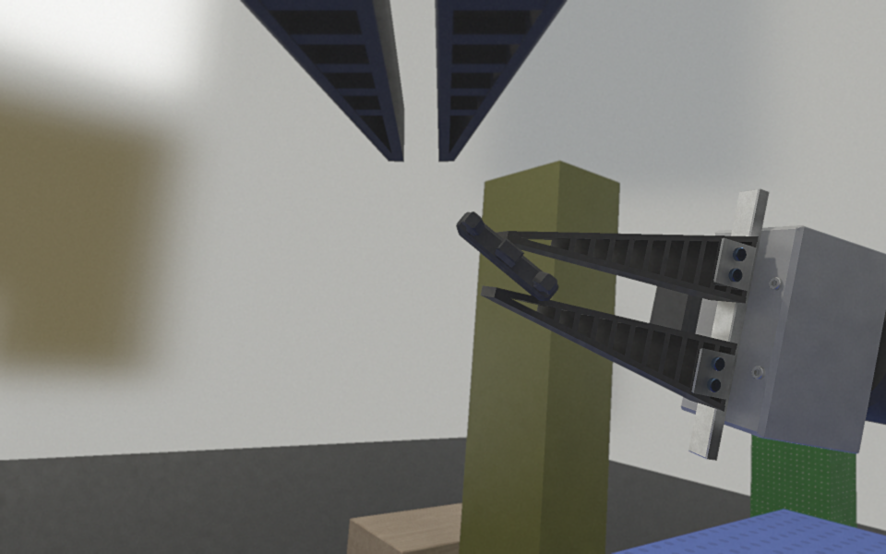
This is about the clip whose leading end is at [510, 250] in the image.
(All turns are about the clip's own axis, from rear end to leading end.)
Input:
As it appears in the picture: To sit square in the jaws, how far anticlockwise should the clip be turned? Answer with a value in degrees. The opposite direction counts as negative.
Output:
+28
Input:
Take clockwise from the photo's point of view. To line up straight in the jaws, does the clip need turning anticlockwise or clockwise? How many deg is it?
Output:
28° anticlockwise
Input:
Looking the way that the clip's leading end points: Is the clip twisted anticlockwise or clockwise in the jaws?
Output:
Anticlockwise
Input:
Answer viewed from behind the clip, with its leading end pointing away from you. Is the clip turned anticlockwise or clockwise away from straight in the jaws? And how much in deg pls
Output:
28° anticlockwise
